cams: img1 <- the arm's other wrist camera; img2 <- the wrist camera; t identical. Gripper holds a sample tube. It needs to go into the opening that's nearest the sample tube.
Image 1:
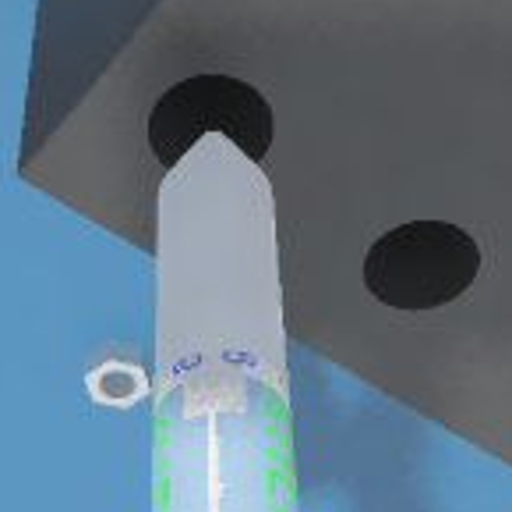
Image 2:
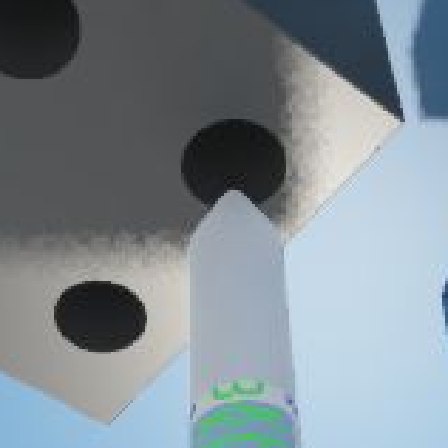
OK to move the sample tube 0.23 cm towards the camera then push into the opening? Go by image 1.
No. That move goes the wrong way. Shift the sample tube 0.23 cm away from the camera. Then push it straight in.
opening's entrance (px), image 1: [210, 129]
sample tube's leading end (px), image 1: [213, 142]
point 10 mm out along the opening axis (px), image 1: [212, 171]
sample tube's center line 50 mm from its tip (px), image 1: [220, 389]
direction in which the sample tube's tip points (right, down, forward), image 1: [0.01, -0.70, 0.72]
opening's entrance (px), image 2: [233, 166]
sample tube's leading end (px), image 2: [233, 199]
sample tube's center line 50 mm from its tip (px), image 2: [243, 409]
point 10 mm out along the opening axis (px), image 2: [235, 199]
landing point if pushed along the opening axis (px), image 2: [232, 178]
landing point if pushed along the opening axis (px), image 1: [212, 116]
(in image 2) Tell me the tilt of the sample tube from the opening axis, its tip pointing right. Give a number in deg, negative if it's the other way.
-0.4
